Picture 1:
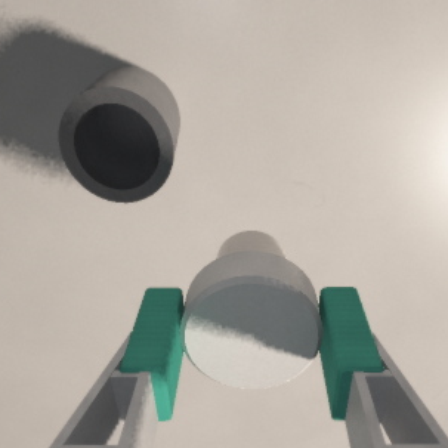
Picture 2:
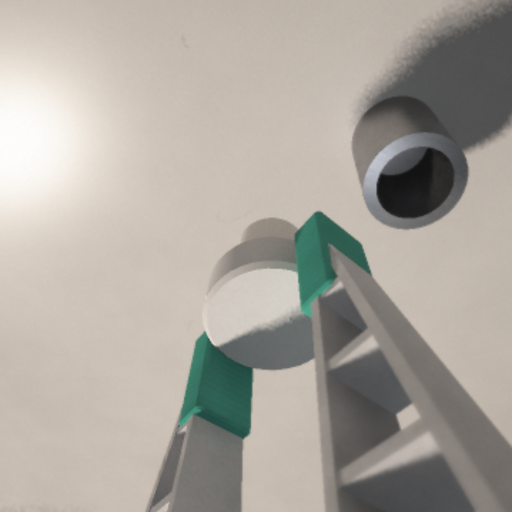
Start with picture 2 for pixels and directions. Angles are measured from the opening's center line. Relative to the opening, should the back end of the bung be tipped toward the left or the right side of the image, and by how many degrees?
Toward the left side, 3.0 degrees
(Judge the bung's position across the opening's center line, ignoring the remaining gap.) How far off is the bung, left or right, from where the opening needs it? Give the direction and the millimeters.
37.8 mm left
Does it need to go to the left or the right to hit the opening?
right
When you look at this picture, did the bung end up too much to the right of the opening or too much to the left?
left
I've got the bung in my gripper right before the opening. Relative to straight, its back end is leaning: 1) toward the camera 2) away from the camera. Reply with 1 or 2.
1
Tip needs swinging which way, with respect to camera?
Toward the camera.
